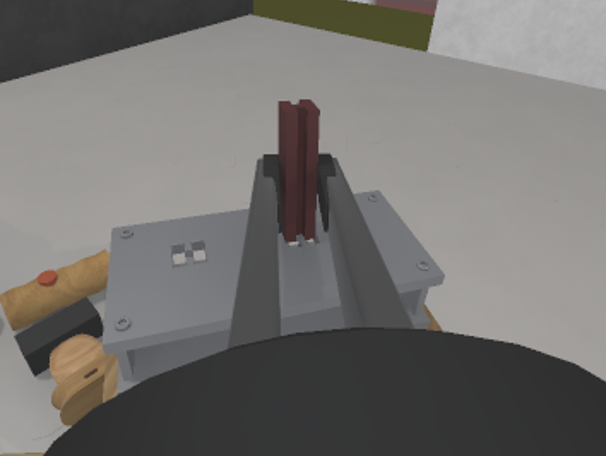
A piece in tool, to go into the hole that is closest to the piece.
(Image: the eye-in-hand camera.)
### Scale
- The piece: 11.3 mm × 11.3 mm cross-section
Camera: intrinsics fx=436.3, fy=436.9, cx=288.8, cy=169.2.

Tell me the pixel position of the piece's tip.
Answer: (296, 232)

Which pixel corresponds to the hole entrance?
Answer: (300, 234)

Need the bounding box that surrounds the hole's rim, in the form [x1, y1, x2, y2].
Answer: [283, 223, 319, 247]

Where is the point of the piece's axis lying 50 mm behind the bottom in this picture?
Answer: (298, 107)

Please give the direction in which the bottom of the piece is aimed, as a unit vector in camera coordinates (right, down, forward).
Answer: [0.00, 0.89, 0.46]

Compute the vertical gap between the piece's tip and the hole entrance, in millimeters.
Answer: 1.7 mm

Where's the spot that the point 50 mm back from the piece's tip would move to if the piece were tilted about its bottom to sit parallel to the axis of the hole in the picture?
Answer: (303, 112)

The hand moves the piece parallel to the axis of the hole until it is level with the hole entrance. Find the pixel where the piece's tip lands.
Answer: (296, 235)

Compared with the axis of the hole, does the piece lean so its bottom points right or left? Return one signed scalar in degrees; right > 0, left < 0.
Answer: 2.3

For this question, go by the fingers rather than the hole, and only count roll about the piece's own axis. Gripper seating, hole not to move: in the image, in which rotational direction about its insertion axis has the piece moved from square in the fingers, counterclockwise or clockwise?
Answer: Counterclockwise

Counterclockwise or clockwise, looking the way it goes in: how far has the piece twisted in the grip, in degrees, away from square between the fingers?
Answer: counterclockwise, 11.3 degrees

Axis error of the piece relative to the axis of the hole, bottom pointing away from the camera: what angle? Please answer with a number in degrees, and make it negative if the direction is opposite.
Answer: -4.9

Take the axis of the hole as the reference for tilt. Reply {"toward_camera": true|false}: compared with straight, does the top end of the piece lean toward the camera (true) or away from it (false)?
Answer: {"toward_camera": false}

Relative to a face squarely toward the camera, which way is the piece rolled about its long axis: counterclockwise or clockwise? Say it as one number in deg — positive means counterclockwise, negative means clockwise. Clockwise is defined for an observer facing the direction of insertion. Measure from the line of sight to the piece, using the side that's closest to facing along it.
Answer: 14.8
